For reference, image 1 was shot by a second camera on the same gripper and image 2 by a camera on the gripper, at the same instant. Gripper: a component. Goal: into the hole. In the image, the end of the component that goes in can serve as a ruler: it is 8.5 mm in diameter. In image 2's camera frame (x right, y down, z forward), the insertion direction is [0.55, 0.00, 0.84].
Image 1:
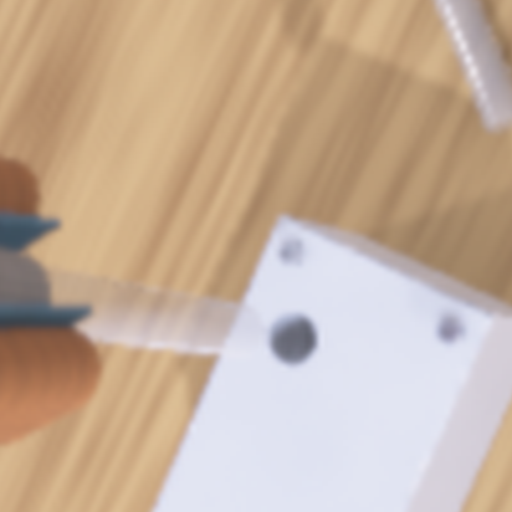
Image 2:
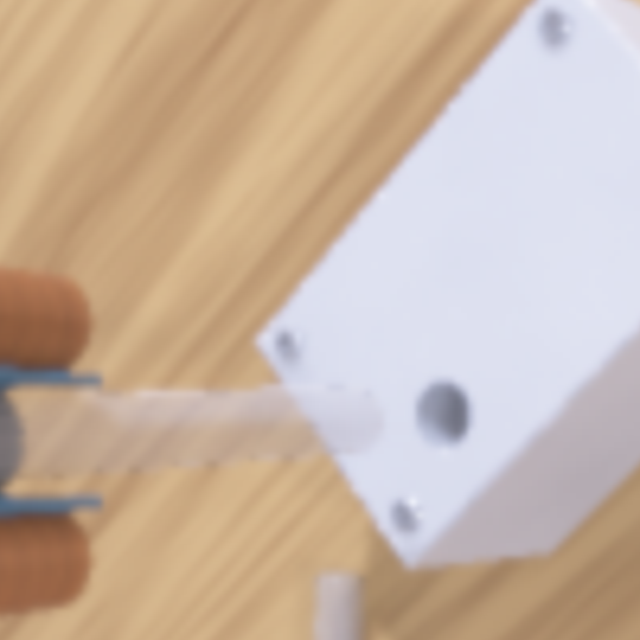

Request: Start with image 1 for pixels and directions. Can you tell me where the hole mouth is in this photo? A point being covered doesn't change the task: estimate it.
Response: (292, 338)

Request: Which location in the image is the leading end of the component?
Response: (244, 331)

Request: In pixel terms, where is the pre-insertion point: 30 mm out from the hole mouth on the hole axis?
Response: (209, 334)

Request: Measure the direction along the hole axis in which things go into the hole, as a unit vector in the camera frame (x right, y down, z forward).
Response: [0.34, 0.05, 0.94]

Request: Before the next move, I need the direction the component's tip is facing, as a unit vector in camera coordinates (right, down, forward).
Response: [0.35, 0.10, 0.93]

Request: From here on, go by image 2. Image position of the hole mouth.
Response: (443, 414)

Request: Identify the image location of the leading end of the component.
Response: (360, 419)

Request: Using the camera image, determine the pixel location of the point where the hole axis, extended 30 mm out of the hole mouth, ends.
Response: (299, 410)

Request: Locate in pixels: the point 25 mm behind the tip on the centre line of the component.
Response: (222, 426)

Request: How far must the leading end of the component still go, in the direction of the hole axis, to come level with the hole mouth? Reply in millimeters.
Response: 18.1 mm

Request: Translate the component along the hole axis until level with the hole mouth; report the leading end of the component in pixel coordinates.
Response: (442, 420)

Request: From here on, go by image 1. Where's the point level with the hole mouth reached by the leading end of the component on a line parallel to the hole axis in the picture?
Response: (291, 333)

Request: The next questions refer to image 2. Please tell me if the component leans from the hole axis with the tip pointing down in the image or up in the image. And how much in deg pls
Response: 3° up

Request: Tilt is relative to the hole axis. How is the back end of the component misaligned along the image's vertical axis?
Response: Tilted down

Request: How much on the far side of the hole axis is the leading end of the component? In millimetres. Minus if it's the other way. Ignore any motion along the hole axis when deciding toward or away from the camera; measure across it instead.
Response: 0.1

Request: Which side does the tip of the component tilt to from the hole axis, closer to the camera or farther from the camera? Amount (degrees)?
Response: 0°
